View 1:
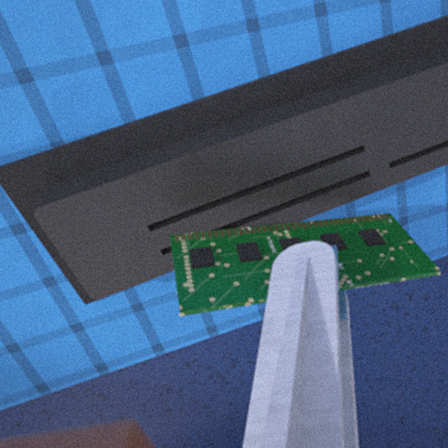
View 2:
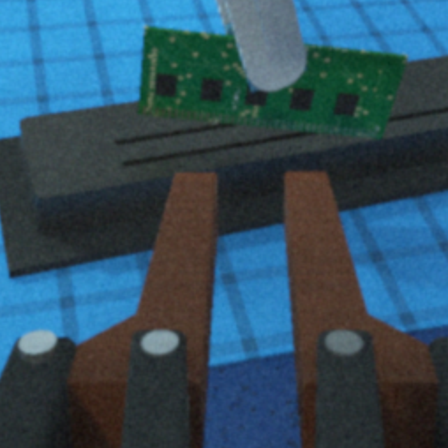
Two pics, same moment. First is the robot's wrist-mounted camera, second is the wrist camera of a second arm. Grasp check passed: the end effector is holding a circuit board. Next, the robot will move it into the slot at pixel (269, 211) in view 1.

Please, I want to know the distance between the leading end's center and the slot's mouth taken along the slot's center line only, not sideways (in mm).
9 mm

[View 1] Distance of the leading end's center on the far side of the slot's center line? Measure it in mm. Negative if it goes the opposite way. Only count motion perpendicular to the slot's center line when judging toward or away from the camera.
3

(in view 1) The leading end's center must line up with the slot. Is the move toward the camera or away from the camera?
toward

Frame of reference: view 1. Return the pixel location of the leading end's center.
(289, 224)

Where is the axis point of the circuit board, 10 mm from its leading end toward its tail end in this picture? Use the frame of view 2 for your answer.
(265, 102)

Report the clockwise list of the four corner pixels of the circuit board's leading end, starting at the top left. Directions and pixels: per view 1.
(175, 234), (385, 213), (385, 216), (176, 238)

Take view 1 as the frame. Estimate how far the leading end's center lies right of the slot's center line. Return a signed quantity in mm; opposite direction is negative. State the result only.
4

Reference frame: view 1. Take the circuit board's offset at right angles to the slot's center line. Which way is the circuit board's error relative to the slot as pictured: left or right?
Right

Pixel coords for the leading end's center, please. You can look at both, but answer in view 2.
(260, 125)

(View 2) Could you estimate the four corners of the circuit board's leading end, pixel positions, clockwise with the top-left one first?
(143, 111), (375, 135), (376, 139), (143, 115)

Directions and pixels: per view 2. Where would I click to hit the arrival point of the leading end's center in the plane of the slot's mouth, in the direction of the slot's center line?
(258, 146)

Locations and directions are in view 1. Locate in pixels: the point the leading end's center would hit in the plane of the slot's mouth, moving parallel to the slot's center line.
(283, 212)

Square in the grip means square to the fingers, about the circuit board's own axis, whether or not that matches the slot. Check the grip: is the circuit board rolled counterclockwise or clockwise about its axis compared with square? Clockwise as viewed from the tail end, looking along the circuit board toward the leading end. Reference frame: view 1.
clockwise

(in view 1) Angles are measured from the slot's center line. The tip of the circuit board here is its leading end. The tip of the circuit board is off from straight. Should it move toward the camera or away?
away

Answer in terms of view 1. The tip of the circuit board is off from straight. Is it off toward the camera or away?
toward

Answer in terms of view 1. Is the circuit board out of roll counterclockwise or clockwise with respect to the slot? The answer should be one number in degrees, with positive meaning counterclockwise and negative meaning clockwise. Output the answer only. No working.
-20

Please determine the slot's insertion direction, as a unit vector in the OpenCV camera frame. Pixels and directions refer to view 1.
[-0.29, -0.43, 0.85]

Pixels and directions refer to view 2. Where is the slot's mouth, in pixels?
(242, 144)

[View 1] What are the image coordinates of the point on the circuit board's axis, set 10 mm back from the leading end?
(297, 241)

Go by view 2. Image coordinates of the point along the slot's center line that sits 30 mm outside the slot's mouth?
(250, 70)

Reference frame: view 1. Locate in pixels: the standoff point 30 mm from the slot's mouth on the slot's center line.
(289, 257)
